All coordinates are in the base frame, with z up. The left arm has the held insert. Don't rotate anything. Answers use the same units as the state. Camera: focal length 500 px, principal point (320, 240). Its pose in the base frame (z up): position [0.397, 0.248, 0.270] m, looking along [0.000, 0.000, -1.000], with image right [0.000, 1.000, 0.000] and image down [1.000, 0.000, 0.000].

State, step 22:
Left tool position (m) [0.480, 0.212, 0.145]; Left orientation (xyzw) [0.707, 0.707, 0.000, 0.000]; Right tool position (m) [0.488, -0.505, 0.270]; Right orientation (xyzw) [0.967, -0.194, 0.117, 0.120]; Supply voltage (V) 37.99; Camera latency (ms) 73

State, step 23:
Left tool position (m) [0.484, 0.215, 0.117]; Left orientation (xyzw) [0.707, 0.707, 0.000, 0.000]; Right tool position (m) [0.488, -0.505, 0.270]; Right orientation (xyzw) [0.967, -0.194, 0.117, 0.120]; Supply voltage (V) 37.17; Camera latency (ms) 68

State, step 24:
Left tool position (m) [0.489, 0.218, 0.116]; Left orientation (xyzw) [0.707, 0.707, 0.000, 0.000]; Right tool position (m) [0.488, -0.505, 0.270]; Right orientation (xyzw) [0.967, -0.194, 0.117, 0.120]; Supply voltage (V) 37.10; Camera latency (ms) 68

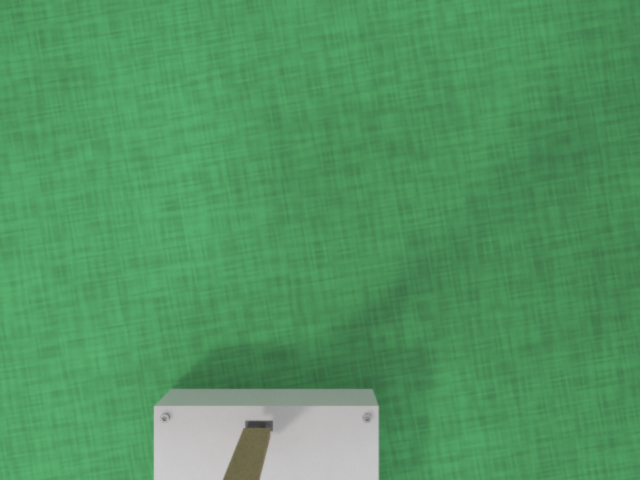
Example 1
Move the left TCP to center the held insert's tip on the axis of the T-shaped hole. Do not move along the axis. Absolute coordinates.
[0.489, 0.218, 0.116]

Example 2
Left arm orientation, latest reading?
[0.707, 0.707, 0.000, 0.000]

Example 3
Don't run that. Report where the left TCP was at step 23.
[0.484, 0.215, 0.117]
